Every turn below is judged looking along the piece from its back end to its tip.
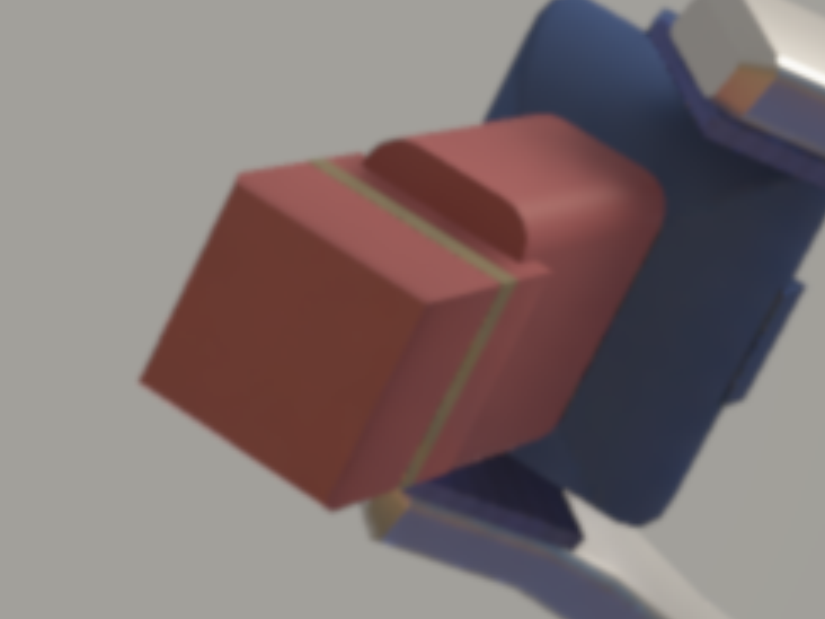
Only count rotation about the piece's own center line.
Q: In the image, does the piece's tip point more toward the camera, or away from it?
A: toward
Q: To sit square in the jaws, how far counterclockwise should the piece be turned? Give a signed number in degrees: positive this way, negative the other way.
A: 13.4
